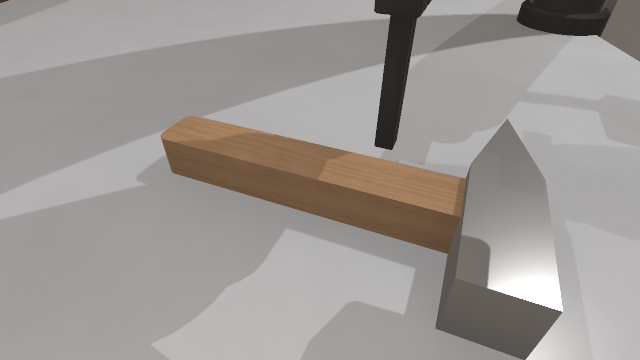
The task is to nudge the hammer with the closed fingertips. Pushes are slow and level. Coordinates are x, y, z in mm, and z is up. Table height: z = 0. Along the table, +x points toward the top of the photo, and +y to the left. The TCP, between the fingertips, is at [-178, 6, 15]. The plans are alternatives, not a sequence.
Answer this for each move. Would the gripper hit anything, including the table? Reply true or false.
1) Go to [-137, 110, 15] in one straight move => false
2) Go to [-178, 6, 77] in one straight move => false
